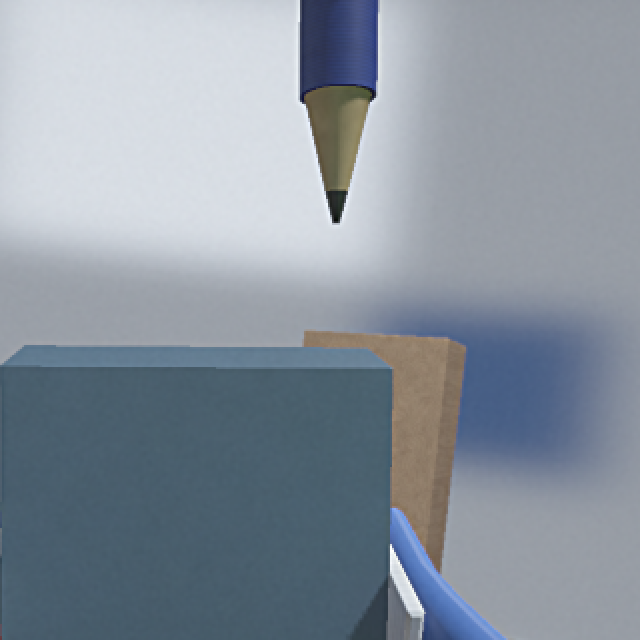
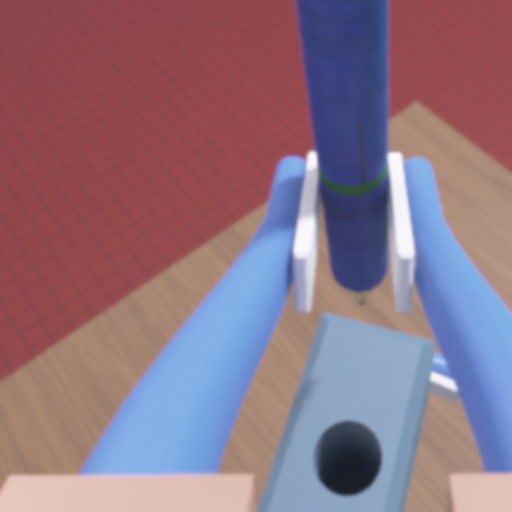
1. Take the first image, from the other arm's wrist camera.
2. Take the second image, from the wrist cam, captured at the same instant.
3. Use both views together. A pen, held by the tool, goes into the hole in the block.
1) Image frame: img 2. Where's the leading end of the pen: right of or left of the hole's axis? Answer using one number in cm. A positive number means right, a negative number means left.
0.58
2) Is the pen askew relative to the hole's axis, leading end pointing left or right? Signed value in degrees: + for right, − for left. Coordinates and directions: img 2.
0
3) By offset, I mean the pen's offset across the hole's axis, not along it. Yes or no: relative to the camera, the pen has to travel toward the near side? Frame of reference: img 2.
Yes
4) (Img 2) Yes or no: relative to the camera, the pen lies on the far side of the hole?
Yes
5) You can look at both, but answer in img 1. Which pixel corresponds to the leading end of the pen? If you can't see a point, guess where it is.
(336, 223)
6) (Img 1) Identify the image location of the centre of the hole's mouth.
(162, 348)
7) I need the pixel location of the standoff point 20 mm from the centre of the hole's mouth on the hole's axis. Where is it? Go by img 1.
(162, 187)
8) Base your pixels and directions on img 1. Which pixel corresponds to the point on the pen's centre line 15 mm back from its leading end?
(337, 106)
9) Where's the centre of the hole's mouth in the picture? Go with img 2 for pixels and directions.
(347, 457)
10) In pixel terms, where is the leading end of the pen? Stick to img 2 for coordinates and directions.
(361, 303)
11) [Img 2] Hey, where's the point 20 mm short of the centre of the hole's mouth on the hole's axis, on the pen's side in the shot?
(342, 426)
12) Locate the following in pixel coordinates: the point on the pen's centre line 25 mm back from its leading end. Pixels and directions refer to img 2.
(357, 240)
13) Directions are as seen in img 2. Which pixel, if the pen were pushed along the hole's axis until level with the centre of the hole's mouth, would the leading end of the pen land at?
(364, 336)
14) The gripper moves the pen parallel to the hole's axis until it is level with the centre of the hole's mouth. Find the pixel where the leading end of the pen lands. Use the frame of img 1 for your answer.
(334, 350)
